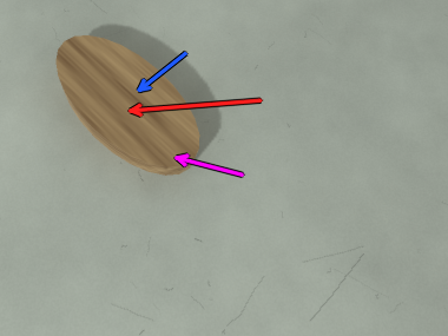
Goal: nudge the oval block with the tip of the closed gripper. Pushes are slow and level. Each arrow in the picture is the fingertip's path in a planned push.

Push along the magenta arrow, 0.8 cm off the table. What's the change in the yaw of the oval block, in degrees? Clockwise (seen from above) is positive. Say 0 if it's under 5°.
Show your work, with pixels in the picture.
The push goes from (242, 174) to (177, 157).
In the picture, it goes mostly left.
The center of mass is at (125, 103).
The push's line passes below the center of mass.
Pushing left, below the center of mass, turns it clockwise.
Answer: 14
